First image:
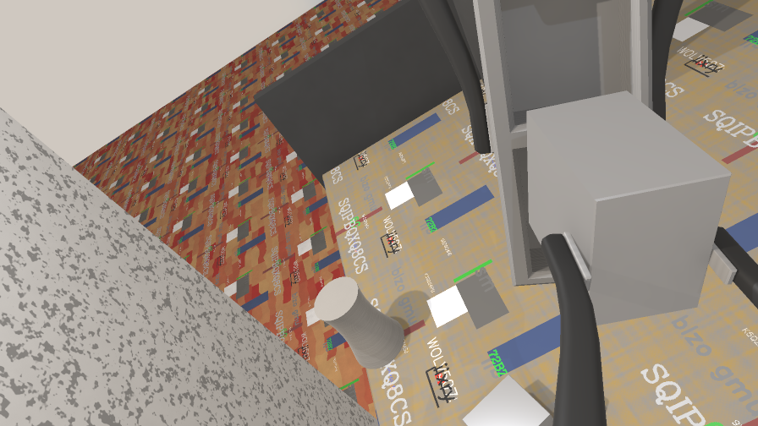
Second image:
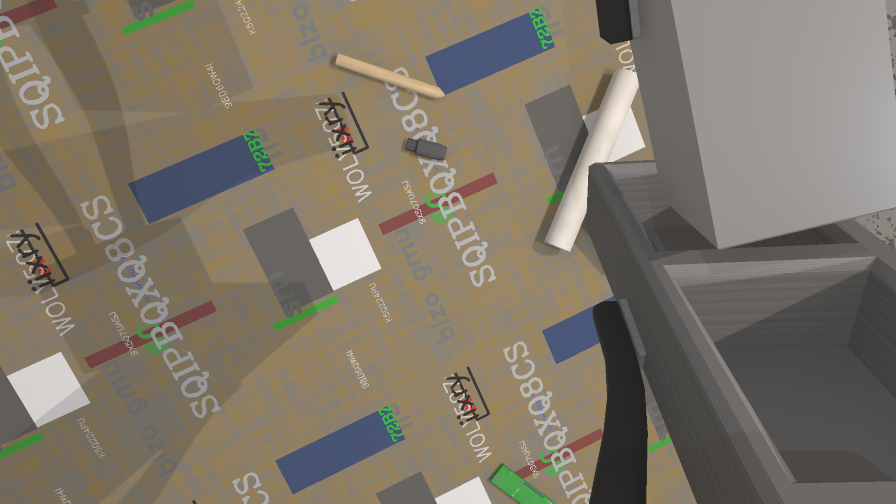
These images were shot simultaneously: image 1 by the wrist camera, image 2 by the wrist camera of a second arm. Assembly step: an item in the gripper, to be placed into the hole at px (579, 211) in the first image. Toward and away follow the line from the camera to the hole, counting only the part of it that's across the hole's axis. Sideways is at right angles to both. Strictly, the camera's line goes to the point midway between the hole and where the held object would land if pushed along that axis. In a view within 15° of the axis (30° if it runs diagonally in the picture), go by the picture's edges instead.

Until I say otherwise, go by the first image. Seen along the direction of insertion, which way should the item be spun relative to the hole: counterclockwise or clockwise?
It should be spun counterclockwise.

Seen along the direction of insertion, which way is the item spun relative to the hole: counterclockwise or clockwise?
It's spun clockwise.

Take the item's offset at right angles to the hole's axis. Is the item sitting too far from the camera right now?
No

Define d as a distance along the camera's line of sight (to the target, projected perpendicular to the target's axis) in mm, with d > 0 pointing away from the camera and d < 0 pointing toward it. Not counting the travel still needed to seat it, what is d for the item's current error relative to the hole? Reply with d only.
-23.9

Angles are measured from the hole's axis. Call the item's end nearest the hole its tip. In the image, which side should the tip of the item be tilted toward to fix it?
Right

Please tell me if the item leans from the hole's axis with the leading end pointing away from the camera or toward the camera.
Toward

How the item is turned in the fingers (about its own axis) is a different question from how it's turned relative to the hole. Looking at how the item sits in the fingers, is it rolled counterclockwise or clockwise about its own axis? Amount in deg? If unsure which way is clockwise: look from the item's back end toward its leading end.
Counterclockwise, 6 degrees
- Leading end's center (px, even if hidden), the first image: [573, 161]
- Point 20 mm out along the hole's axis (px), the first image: [588, 236]
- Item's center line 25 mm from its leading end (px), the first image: [604, 200]
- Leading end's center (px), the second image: [761, 203]
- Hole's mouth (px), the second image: [709, 197]
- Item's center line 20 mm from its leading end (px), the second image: [747, 115]
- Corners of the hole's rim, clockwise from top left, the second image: [611, 166], [746, 159], [845, 239], [661, 247]
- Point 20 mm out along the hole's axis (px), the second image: [720, 122]
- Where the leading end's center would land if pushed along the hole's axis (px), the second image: [755, 237]
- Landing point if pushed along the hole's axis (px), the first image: [570, 153]
